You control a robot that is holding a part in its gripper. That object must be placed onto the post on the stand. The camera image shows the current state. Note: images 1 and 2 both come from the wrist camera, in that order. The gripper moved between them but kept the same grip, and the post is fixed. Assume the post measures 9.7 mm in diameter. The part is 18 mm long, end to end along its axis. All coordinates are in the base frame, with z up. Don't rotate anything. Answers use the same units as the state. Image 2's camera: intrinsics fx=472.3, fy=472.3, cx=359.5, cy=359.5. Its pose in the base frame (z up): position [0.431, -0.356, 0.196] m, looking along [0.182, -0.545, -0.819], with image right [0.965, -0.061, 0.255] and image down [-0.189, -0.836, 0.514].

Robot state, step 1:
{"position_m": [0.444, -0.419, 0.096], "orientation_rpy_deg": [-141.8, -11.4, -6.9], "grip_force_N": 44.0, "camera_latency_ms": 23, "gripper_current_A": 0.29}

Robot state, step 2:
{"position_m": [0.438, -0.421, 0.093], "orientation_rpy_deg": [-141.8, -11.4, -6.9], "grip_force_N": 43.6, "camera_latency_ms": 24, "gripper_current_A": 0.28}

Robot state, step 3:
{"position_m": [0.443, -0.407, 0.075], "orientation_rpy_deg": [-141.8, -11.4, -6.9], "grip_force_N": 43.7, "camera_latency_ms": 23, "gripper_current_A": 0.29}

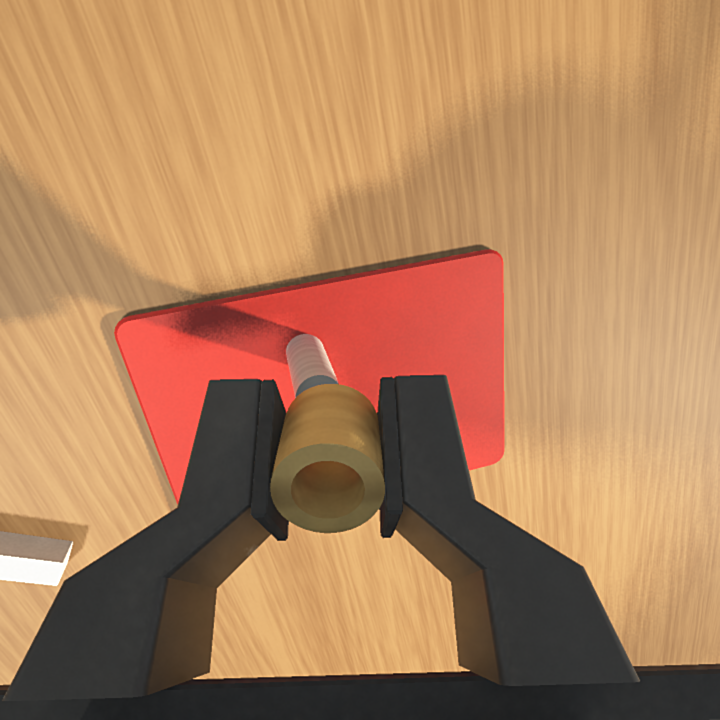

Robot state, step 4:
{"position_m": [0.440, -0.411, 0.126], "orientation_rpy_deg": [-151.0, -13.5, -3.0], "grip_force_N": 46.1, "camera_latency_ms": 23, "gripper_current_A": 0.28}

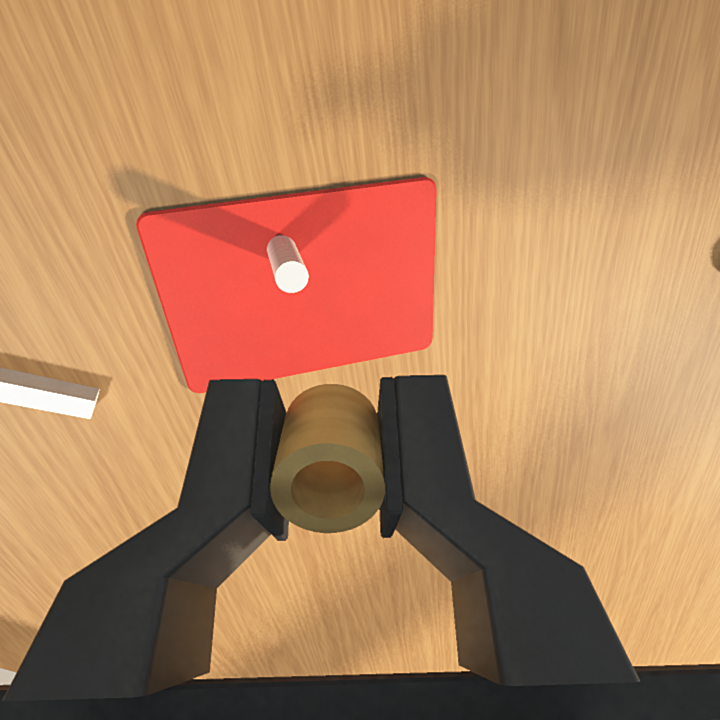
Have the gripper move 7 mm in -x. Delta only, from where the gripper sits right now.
[-0.007, 0.000, 0.000]

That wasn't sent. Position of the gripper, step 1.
[0.444, -0.419, 0.096]

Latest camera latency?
23 ms
